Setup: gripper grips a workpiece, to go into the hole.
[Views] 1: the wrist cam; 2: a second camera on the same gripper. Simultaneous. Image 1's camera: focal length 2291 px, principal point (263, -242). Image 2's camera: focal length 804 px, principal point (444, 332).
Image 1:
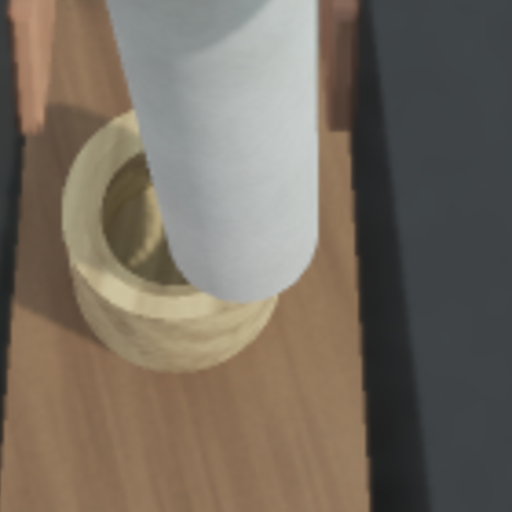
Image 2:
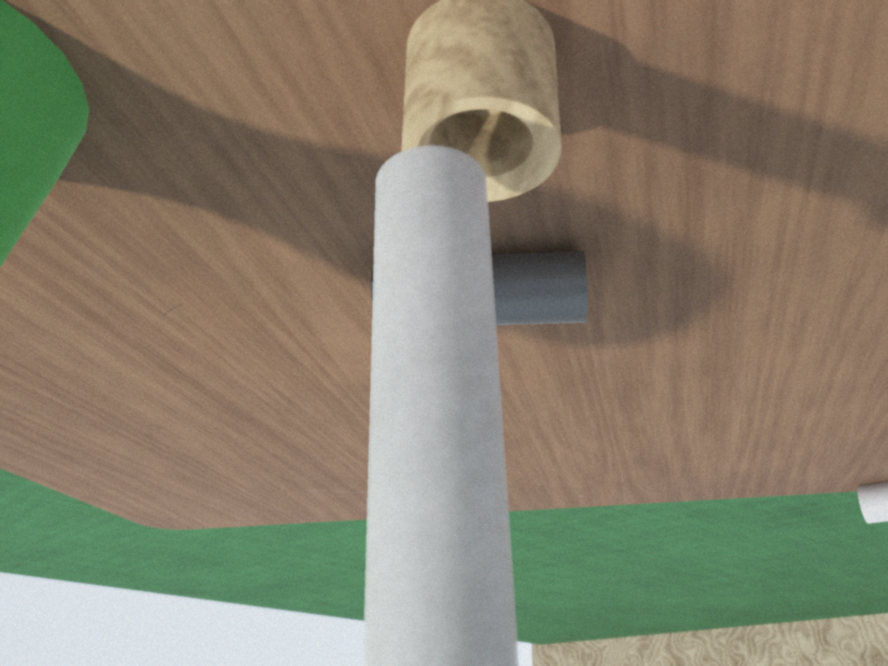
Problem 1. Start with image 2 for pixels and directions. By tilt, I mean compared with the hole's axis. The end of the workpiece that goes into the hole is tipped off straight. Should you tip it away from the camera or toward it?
toward

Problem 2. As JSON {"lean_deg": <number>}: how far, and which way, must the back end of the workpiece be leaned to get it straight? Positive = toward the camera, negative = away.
{"lean_deg": -4}

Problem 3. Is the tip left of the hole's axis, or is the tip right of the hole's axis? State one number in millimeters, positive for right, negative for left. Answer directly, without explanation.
-6

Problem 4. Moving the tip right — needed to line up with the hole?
yes

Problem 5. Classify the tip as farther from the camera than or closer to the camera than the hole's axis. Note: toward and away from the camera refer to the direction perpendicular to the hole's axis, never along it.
closer

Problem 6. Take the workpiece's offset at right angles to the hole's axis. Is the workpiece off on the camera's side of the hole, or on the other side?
the camera's side
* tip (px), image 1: (242, 226)
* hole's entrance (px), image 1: (174, 208)
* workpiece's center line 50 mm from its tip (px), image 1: (217, 38)
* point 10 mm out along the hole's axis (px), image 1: (171, 170)
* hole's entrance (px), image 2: (481, 154)
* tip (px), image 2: (431, 185)
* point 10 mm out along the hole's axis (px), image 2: (481, 218)
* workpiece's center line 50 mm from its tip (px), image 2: (440, 629)
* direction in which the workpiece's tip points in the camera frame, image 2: [-0.02, -0.86, 0.51]
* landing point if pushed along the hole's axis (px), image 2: (432, 130)
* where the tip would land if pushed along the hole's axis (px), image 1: (241, 256)

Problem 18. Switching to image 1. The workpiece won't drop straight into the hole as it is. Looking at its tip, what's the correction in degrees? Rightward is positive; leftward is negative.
-2°
